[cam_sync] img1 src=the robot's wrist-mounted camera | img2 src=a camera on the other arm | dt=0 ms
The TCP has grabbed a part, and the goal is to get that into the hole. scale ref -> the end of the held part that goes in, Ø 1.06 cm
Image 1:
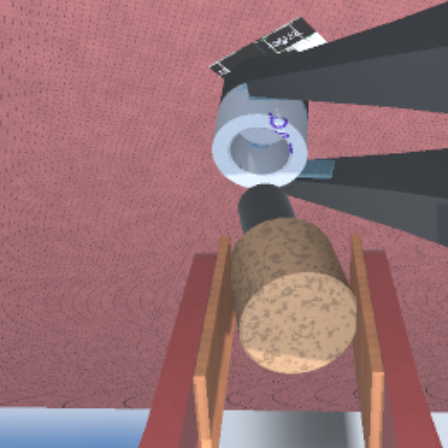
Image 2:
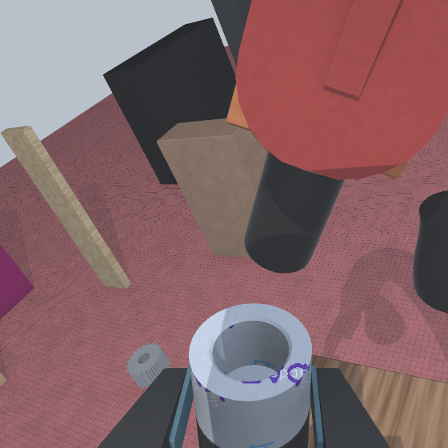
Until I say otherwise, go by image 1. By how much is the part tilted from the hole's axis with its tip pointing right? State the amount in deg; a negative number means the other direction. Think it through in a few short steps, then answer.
Tip at (263, 204)
30 mm back along its center line: (287, 283)
If it were straight, that would be at (253, 320)
The difference has a component of 30.4 px right
At about 5.88 px/mm, that's 30.4 / 5.88 = 5.2 mm
Its back end leans asin(5.2 / 30) = 10° that way, so its tip points left
=> -10
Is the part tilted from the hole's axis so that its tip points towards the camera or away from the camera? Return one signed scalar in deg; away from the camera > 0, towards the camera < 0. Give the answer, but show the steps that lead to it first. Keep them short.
Tip at (263, 204)
30 mm back along its center line: (287, 283)
If it were straight, that would be at (253, 320)
The difference has a component of 31.7 px towards the camera
At about 3.85 px/mm, that's 31.7 / 3.85 = 8.2 mm
Its back end leans asin(8.2 / 30) = 16° that way, so its tip points away from the camera
=> 16
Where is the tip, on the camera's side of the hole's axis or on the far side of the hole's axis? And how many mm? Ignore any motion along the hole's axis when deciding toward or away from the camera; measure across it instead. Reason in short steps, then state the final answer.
Image 1: tip at (263, 204), hole at (259, 153)
Image 2: tip at (276, 249), hole at (250, 346)
Let g be the gap along the axis, d the offset away from image 1's camera, and s the offset to the right in image 1
s ≈ 1.7 mm
In image 1 it looks 10.3 mm out along the axis: 0.62 g + 0.79 d - 0.01 s = 10.3
In image 2 it looks 4.5 mm across the axis (right is positive): -0.95 d - 0.32 s = 4.5
Solving: g = 23.4 mm, d = -5.3 mm
=> Camera's side, 5.3 mm
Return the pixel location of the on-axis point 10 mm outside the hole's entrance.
(257, 181)
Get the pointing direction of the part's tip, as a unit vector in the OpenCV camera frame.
[-0.22, -0.45, 0.87]
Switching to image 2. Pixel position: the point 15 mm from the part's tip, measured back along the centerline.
(301, 178)
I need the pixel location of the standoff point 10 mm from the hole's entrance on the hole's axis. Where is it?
(249, 304)
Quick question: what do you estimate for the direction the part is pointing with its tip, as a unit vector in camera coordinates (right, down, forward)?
[-0.23, 0.75, 0.62]
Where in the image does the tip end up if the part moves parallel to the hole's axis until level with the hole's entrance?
(277, 359)
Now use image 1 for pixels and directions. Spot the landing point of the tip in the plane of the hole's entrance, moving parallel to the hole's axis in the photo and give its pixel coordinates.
(268, 135)
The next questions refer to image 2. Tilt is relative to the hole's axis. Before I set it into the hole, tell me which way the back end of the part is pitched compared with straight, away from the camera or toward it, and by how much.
Toward the camera by 14°
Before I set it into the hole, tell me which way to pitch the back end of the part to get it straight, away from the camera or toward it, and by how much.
Away from the camera by 14°
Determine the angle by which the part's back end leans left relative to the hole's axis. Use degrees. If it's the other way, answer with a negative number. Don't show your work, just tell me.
-12
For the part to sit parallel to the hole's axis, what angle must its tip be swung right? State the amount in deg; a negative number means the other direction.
12
